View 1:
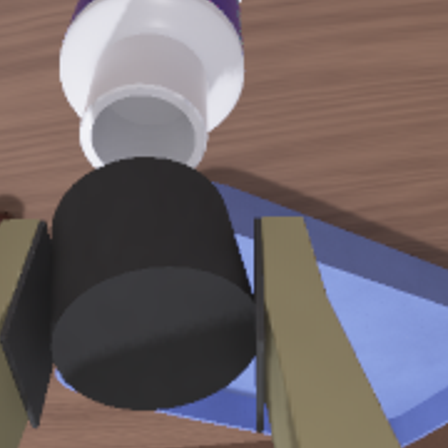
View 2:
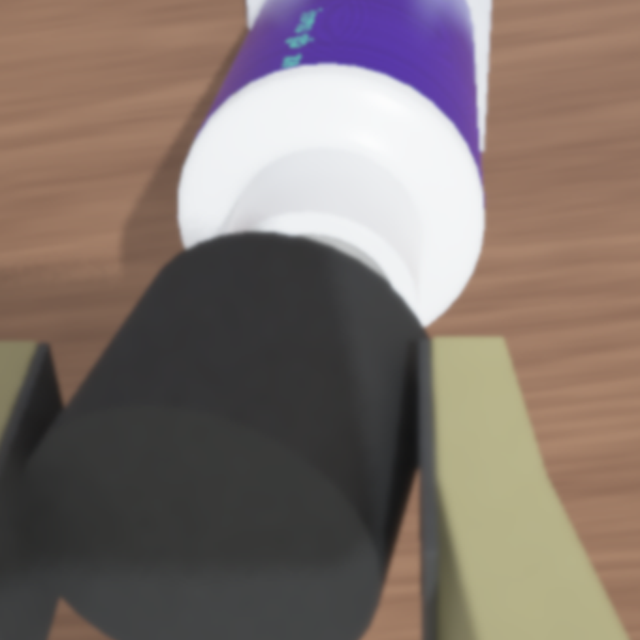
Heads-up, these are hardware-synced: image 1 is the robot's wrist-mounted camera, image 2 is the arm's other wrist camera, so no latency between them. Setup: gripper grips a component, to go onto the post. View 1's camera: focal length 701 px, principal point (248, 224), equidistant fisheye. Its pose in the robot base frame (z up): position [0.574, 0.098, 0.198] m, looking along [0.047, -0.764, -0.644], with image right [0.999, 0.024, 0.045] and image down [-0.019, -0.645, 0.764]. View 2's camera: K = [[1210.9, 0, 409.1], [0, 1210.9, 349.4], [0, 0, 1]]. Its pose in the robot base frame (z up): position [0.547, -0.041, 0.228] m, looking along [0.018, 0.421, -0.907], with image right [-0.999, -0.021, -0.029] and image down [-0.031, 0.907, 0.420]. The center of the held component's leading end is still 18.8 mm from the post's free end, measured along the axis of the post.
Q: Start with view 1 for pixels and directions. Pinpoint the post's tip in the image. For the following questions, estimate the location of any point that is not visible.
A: (143, 139)
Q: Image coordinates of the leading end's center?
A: (140, 231)
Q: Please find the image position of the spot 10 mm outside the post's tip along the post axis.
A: (139, 174)
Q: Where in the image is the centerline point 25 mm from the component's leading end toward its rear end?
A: (157, 343)
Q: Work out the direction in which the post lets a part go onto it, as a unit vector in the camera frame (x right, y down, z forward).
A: [-0.05, -0.69, 0.72]
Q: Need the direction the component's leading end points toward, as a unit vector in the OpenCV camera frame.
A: [-0.21, -0.62, 0.76]
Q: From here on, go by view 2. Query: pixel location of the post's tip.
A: (312, 311)
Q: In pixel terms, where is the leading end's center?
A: (286, 364)
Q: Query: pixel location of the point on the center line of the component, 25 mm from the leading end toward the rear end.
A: (199, 550)
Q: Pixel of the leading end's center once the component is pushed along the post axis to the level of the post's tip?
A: (307, 272)
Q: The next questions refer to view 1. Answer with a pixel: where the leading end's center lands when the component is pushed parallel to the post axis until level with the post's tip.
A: (147, 160)
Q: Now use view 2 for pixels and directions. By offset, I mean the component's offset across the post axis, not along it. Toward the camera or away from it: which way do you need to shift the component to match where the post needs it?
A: Away
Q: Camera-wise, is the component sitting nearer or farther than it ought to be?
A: nearer
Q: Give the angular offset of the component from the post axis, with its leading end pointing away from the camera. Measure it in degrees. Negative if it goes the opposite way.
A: -7
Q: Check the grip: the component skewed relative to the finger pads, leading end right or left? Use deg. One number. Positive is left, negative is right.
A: -12
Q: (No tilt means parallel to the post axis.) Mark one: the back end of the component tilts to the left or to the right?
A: left
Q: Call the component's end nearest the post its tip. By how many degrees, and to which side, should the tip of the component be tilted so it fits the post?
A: 8° to the left
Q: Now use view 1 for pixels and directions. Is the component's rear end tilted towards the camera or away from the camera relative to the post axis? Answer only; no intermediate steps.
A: Towards
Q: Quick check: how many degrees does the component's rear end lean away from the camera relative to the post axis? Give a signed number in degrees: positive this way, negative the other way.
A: -6
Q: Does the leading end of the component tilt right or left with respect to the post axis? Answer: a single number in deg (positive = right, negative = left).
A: -8
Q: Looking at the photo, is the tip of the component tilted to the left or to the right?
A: To the left.
